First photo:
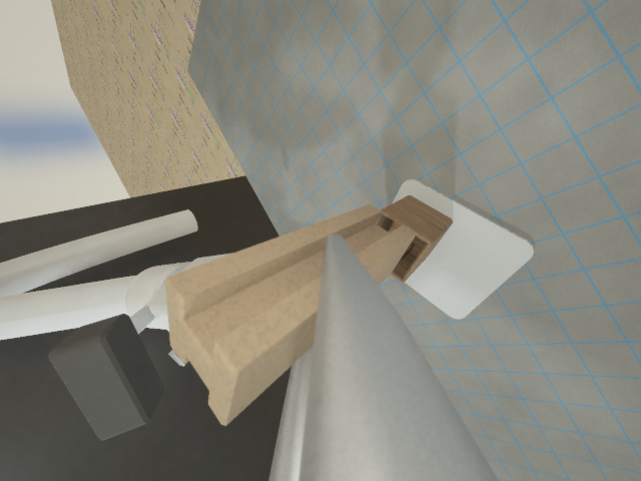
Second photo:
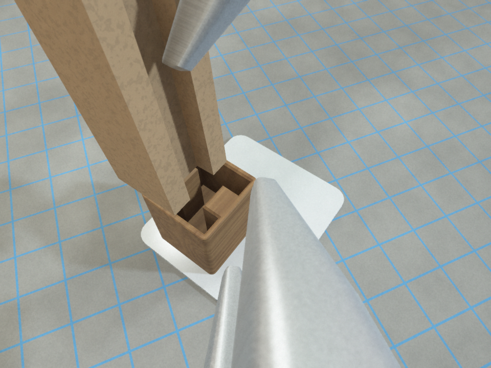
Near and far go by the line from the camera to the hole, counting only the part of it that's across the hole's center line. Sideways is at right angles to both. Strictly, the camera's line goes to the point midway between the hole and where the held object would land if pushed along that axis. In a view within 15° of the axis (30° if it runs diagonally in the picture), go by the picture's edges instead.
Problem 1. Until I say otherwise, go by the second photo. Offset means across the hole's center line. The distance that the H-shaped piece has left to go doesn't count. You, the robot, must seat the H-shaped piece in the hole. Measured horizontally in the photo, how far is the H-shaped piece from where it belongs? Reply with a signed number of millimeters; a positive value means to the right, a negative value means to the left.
-9 mm
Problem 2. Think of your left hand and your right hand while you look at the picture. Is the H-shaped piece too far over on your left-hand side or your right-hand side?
It's too far over on the left-hand side.
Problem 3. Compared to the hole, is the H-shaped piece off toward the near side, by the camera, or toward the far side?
Toward the far side, 3 mm.
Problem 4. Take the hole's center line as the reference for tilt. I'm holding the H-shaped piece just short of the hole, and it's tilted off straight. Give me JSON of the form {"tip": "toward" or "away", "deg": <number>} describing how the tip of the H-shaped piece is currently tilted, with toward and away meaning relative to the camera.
{"tip": "toward", "deg": 4}
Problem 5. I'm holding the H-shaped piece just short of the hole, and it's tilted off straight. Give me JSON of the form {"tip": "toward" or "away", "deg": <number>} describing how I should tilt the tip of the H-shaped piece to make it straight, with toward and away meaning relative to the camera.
{"tip": "away", "deg": 4}
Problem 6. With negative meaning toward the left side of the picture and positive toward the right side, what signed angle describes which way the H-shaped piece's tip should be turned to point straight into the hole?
-3°
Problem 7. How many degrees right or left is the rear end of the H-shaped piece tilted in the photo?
3° left.
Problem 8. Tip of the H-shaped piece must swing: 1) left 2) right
1
